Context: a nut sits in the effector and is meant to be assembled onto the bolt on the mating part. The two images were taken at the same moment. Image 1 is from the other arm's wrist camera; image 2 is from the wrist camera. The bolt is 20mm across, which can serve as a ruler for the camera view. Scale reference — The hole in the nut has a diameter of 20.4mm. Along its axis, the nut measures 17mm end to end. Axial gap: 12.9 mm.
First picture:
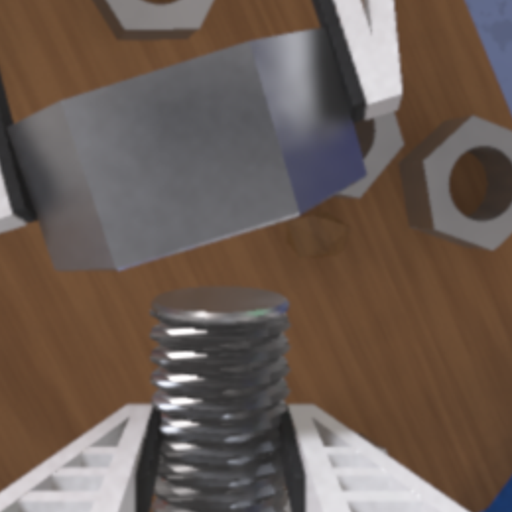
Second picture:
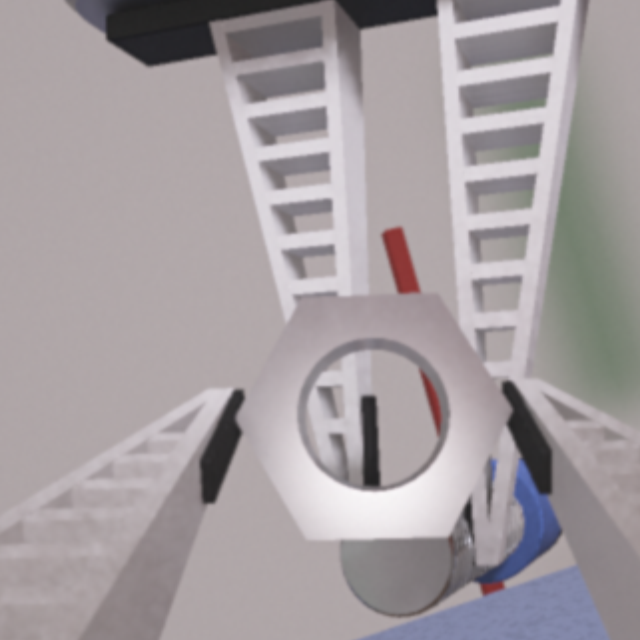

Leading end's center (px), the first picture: [210, 225]
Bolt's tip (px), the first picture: [219, 298]
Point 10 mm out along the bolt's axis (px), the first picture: [219, 226]
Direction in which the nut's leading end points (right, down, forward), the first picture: [0.29, 0.94, 0.17]
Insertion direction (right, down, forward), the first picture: [0.00, 0.98, 0.19]
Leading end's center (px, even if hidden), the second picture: [373, 417]
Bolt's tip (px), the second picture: [395, 555]
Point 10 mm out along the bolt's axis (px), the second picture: [377, 562]
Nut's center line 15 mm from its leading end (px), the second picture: [373, 414]
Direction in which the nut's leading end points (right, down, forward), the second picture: [0.04, 0.16, 0.99]
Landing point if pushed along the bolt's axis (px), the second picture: [396, 419]
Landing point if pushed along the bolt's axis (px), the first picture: [210, 335]

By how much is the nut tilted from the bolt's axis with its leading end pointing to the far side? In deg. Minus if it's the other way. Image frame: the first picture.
-1

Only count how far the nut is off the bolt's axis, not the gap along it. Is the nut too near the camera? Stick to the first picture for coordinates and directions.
Yes

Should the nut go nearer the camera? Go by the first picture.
No
